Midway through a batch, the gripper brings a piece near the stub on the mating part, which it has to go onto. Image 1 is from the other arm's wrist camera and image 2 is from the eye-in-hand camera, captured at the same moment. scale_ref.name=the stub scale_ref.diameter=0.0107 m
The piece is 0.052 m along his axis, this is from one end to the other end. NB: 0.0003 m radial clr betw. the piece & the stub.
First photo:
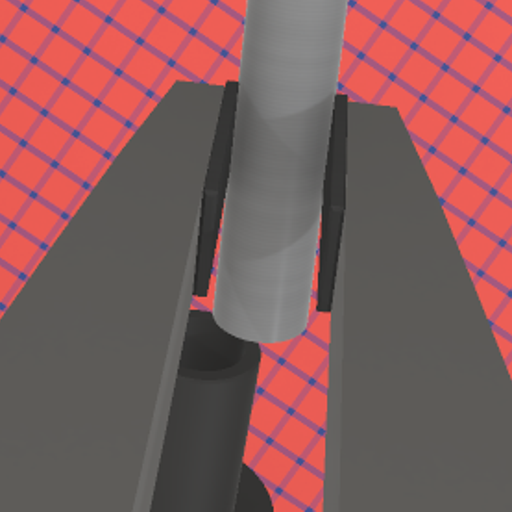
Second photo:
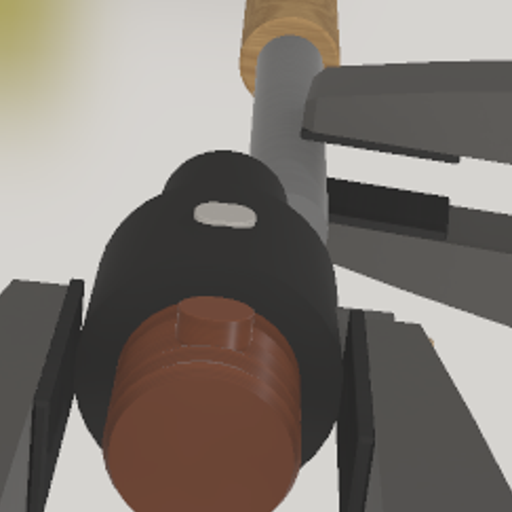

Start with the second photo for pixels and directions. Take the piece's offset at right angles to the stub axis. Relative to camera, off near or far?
Near
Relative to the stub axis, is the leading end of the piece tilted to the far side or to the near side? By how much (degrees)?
far side, 3.0°
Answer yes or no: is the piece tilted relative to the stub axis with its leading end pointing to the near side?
no
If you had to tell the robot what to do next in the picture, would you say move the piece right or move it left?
I'd say move it right.
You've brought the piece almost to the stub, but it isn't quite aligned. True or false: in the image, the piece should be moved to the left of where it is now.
False
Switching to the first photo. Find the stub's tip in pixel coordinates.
(260, 315)
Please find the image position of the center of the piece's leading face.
(198, 343)
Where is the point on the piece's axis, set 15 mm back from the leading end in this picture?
(180, 455)
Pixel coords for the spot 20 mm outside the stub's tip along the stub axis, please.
(241, 474)
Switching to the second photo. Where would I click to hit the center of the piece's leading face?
(224, 209)
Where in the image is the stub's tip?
(285, 231)
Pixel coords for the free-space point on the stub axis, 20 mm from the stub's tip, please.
(283, 314)
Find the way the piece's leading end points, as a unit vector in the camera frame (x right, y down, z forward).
[0.04, -0.33, 0.94]
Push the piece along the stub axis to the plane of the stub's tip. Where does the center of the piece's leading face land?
(227, 175)
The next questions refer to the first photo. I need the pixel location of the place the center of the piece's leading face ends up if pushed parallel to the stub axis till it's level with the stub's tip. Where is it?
(206, 272)
